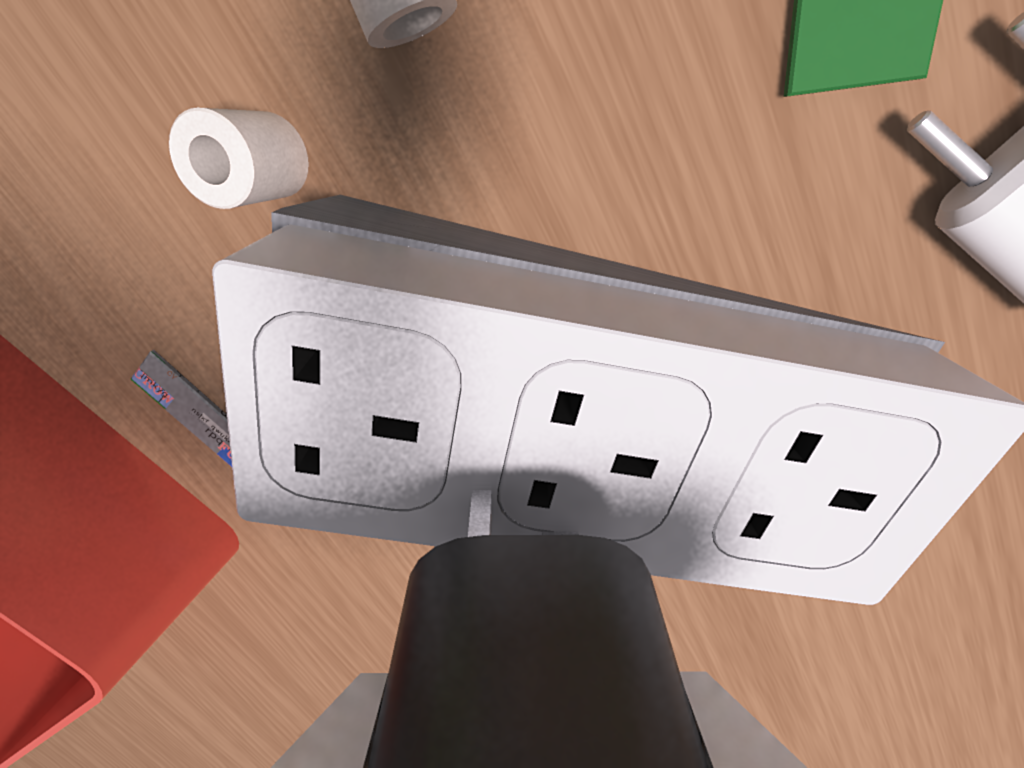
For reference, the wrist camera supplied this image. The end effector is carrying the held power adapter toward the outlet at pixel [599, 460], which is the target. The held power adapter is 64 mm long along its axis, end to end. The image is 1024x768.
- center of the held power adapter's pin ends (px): (526, 536)
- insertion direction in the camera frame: [0.00, -0.49, 0.87]
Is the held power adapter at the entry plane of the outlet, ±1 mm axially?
yes
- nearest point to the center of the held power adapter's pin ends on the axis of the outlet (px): (599, 461)
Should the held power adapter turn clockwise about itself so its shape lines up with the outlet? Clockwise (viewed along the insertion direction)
yes
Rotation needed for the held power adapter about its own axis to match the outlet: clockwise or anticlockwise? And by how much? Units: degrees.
clockwise, 11 degrees
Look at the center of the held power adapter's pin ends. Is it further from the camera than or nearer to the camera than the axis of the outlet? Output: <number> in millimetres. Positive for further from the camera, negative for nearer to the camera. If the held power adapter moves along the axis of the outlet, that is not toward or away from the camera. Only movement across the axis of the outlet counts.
18.9
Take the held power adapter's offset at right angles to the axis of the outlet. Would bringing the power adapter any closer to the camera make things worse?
No
